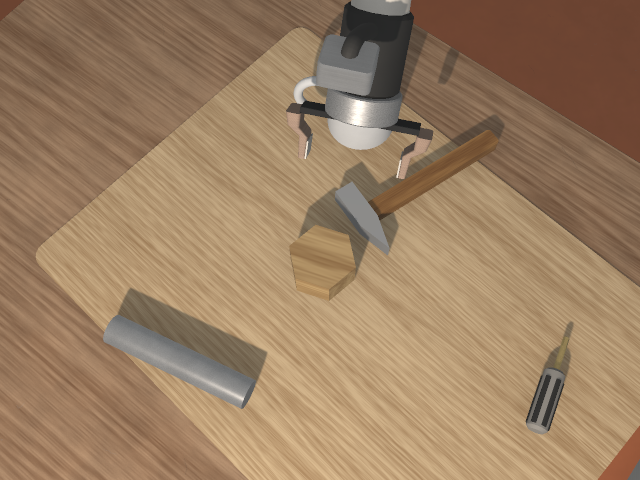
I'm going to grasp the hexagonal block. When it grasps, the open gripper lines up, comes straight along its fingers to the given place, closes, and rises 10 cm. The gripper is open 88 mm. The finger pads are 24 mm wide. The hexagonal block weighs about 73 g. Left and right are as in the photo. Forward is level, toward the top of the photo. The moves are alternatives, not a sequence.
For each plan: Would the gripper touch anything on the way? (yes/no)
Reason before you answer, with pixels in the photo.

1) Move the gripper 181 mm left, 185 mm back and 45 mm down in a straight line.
Path of the gripper's tip: [352, 164] to [160, 363]
Height above the table: 95 mm to 50 mm
Nothing is in the way.
Answer: no

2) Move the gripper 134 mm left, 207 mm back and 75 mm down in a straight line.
Path of the gripper's tip: [352, 164] to [213, 393]
Height above the table: 95 mm to 20 mm
After 226 mm, a finger hits the solid steel rod at [180, 349].
Answer: yes

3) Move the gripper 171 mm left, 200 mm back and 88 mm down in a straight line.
Path of the gripper's tip: [352, 164] to [177, 389]
Height above the table: 95 mm to 7 mm
After 225 mm, a finger hits the solid steel rod at [157, 337].
Answer: yes

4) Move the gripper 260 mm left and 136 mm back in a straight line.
Path of the gripper's tip: [352, 164] to [66, 298]
Height above the table: 95 mm to 95 mm
Nothing is in the way.
Answer: no

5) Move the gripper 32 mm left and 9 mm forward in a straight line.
Path of the gripper's tip: [352, 164] to [319, 155]
Height above the table: 95 mm to 95 mm
Nothing is in the way.
Answer: no
